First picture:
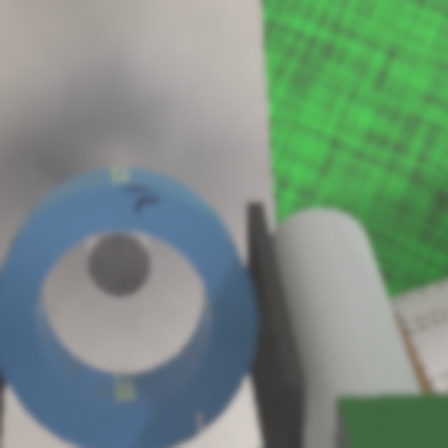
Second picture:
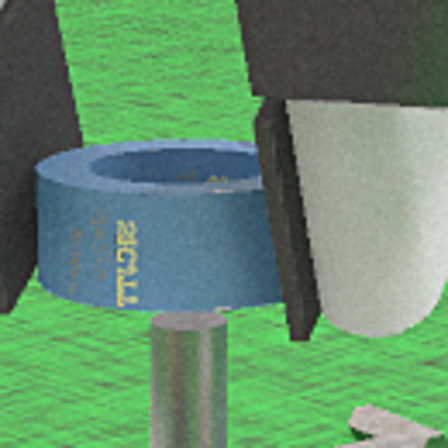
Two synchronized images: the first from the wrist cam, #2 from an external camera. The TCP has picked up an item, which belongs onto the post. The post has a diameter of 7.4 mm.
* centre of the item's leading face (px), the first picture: [123, 290]
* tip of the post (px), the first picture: [119, 264]
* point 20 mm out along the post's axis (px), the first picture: [122, 323]
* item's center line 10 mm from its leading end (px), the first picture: [123, 317]
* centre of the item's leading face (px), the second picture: [184, 279]
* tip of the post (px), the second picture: [188, 319]
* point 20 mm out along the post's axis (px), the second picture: [186, 114]
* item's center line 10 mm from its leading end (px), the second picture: [183, 176]
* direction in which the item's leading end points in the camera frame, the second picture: [0.01, 0.98, 0.19]
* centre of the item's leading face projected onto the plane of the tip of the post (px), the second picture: [184, 324]
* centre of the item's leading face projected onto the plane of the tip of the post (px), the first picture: [122, 279]

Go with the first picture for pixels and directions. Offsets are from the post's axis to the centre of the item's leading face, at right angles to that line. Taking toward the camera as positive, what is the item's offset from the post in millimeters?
-2 mm

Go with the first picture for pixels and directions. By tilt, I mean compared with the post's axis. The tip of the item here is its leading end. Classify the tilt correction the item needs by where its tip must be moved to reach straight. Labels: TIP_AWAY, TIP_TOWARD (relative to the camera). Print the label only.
TIP_TOWARD

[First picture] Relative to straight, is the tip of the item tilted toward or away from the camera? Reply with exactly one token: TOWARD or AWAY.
AWAY

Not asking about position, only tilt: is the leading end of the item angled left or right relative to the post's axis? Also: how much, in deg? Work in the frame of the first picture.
right, 0.7 deg

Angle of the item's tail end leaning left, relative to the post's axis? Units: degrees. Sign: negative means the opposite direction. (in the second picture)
0.0

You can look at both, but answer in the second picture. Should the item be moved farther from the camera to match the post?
Yes

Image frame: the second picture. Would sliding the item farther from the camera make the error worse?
No
